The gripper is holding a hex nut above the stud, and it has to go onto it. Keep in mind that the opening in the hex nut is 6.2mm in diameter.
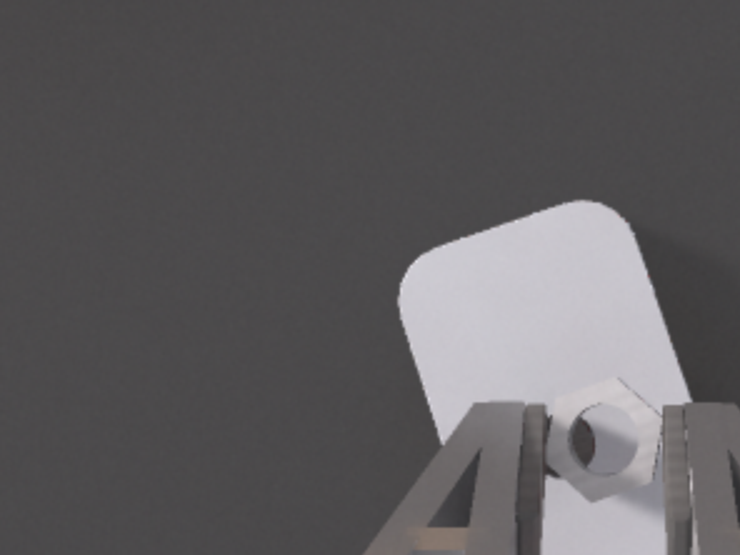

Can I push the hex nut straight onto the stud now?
No. Tilt the hex nut's back end 4° right, pivoting on its leading end. Shift the hex nut 4.1 mm left and 0.7 mm down in the image. Then guide it straight on.
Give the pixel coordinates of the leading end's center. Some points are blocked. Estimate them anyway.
(607,438)
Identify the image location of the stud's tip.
(562,446)
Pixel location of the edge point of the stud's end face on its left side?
(530,446)
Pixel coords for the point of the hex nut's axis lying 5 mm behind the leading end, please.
(603,439)
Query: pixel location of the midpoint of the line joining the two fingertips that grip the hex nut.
(604,430)
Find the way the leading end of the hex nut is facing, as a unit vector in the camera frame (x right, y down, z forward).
[0.06, 0.16, 0.98]
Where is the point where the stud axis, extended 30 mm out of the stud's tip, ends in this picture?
(554,453)
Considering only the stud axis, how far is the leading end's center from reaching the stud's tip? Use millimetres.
Unclear when looking along the axis: about 0 to 12 mm. A side view would help.
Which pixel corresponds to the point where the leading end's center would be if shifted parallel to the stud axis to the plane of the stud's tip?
(607,438)
